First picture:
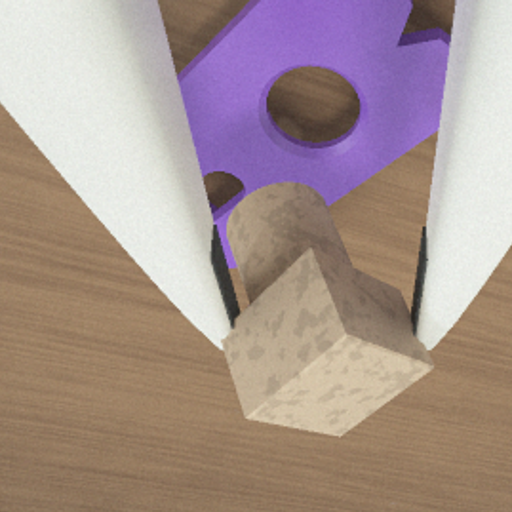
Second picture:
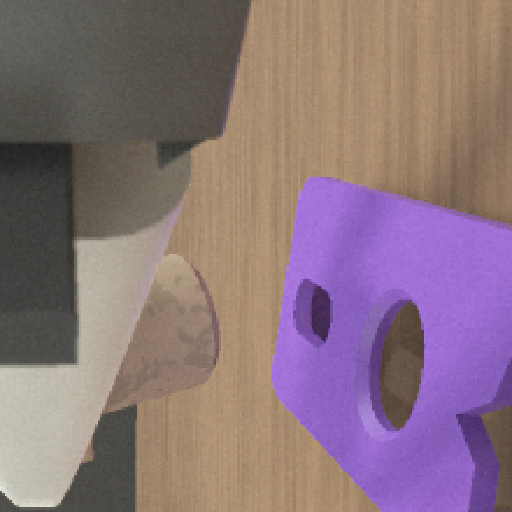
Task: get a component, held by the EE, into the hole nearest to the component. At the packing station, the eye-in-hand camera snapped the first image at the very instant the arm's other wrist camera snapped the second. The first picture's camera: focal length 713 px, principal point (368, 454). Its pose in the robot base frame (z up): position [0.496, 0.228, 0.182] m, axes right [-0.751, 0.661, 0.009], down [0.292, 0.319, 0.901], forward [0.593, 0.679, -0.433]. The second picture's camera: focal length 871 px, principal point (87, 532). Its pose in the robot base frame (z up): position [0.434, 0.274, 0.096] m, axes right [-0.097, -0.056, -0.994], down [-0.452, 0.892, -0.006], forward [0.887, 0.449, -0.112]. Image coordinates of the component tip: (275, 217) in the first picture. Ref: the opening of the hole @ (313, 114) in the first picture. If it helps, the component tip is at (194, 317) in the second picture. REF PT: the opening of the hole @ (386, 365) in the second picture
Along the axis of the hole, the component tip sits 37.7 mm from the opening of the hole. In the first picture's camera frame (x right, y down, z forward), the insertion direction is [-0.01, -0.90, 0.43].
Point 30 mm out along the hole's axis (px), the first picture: (310, 199)
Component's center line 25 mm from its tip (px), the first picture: (306, 298)
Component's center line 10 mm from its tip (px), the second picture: (146, 331)
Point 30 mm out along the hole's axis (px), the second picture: (235, 361)
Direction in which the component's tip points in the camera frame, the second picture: [0.93, -0.31, 0.20]
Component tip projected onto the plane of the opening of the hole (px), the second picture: (384, 324)
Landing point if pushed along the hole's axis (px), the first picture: (282, 108)

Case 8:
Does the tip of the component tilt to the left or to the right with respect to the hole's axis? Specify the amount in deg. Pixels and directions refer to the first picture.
19° left

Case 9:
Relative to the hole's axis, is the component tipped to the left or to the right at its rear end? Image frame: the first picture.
Right

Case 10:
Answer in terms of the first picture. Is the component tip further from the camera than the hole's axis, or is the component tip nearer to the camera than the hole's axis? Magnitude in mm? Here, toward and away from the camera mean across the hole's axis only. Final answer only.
1.0 mm nearer

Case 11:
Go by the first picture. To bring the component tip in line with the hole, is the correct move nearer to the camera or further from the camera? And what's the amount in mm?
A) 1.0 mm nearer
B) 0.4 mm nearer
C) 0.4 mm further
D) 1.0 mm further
D
